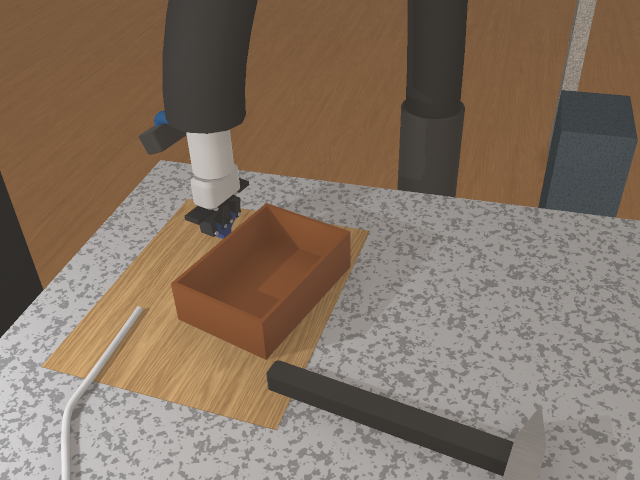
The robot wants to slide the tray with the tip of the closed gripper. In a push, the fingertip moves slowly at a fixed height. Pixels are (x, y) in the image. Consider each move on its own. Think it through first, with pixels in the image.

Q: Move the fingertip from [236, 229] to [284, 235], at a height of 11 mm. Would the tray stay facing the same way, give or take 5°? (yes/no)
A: Center of mass: [266, 279]
Looking along the push, its line passes 81 mm left of the center of mass.
Pushing on the left turns it clockwise.
Answer: no

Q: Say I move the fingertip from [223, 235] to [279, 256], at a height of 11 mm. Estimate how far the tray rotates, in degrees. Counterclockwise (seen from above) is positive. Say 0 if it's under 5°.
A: Center of mass: [266, 279]
Looking along the push, its line passes 43 mm left of the center of mass.
Pushing on the left turns it clockwise.
Answer: -18
